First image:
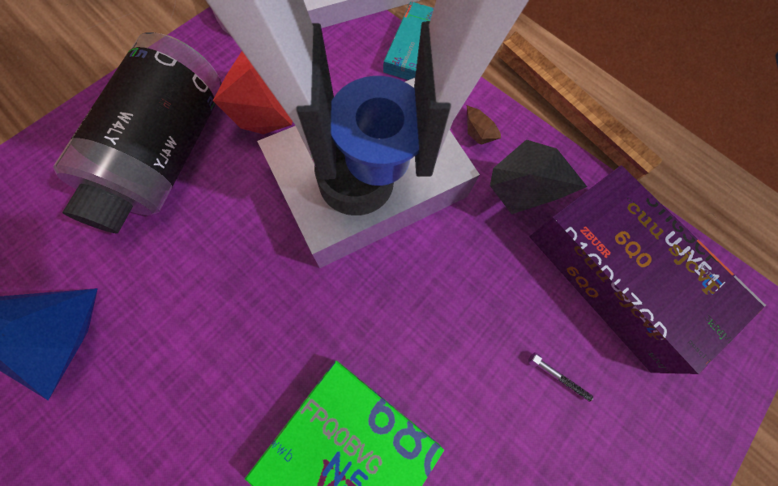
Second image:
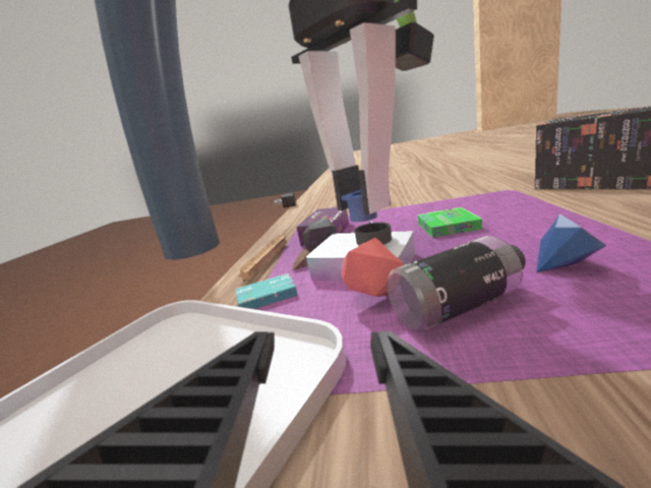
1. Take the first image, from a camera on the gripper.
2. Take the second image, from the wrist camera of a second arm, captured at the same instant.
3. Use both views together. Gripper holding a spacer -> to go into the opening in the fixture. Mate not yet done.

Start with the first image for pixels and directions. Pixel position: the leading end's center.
[377, 156]
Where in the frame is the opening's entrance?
[355, 166]
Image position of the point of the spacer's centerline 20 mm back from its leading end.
[379, 120]
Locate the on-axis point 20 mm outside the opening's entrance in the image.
[352, 133]
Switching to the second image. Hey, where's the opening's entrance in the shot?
[372, 227]
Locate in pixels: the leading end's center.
[363, 218]
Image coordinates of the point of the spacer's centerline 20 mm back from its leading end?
[360, 194]
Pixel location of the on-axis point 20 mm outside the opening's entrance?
[368, 204]
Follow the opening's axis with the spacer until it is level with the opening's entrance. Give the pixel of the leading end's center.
[365, 226]
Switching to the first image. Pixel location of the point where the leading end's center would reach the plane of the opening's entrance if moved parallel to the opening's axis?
[377, 167]
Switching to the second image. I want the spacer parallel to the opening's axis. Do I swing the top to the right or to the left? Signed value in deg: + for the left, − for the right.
0
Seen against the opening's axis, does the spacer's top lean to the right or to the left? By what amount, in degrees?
0°
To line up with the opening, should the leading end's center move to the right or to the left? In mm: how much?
right, 5.5 mm
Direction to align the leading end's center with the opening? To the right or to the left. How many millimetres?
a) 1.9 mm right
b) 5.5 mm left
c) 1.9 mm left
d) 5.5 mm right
d
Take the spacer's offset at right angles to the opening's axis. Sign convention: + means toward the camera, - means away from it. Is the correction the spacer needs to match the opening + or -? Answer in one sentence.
The correction is +.
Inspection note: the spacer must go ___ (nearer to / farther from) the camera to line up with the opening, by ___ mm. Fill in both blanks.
Nearer to, 6.3 mm
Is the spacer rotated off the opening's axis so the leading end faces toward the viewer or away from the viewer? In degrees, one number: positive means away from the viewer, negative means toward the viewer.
-1
